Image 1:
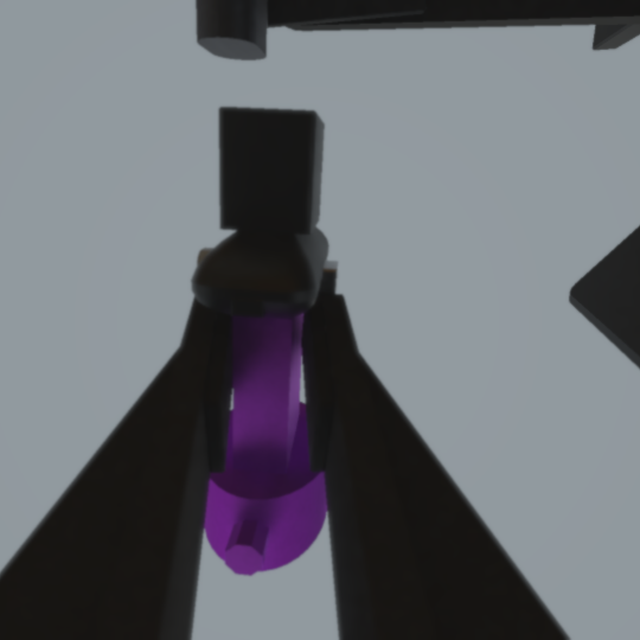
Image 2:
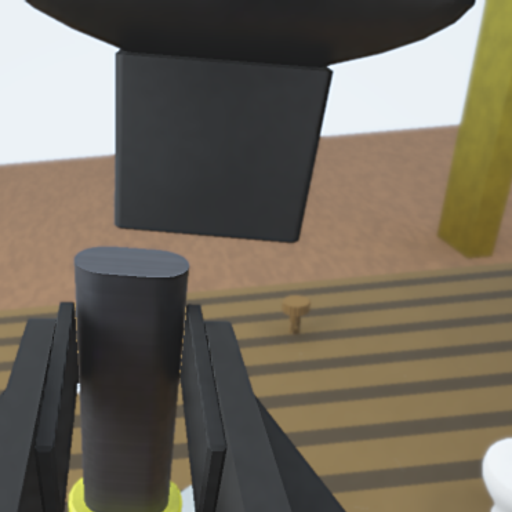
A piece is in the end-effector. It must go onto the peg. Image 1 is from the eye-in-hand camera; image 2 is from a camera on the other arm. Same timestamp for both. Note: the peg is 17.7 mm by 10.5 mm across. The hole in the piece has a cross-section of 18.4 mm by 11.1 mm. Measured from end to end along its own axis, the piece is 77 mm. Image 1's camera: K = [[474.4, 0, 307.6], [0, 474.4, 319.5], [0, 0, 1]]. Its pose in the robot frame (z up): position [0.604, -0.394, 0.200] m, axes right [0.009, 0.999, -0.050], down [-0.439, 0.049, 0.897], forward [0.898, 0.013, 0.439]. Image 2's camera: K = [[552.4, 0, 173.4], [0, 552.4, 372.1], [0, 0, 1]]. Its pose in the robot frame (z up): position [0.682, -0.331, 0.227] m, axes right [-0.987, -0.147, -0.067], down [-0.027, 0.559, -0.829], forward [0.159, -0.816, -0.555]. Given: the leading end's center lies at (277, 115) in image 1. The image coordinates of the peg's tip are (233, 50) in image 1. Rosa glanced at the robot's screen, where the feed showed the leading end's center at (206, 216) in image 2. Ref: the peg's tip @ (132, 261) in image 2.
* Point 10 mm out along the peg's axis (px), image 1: (233, 110)
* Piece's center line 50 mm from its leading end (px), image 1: (270, 388)
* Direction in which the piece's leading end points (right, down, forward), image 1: [0.05, -0.95, -0.31]
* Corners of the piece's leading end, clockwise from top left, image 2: (128, 191), (286, 204), (300, 245), (112, 229)
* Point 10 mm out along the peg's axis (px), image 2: (133, 196)
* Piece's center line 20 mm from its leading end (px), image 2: (225, 31)
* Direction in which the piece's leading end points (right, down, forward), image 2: [-0.07, 0.82, 0.57]
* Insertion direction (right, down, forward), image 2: [-0.07, 0.82, 0.57]
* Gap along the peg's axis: 11.4 mm
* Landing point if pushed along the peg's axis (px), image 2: (198, 296)
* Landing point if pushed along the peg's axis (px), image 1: (279, 37)
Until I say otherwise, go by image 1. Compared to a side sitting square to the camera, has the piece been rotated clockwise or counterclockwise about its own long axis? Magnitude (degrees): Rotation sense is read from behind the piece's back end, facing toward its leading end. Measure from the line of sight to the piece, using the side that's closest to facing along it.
Counterclockwise, 9°
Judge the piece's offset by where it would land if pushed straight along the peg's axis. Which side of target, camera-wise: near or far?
Near.
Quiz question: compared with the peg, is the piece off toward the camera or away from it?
Toward it
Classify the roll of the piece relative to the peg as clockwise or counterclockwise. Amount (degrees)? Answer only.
Clockwise, 2°
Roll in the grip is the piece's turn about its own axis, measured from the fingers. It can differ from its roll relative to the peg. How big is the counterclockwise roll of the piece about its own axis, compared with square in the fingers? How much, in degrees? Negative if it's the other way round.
10
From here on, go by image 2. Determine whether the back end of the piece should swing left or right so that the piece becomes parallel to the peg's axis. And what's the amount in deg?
0°
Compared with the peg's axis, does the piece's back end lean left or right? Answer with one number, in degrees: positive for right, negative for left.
0
